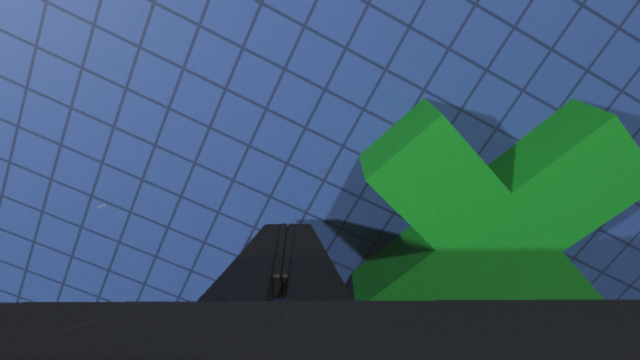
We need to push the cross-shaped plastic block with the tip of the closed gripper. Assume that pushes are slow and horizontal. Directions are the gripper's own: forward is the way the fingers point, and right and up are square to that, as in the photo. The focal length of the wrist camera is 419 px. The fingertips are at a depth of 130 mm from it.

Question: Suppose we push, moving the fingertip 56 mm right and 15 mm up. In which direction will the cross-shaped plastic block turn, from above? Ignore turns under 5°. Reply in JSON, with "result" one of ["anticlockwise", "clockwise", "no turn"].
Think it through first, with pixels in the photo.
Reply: The push goes from (288, 233) to (475, 187).
In the photo, it goes mostly right.
The center of mass is at (486, 233).
The push's line passes above the center of mass.
Pushing right, above the center of mass, turns it clockwise.
Answer: {"result": "clockwise"}

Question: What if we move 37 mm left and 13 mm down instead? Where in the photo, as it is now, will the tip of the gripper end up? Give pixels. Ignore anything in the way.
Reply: (176, 267)

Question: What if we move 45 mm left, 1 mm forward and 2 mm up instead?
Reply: (144, 226)

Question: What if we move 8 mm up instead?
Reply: (287, 211)
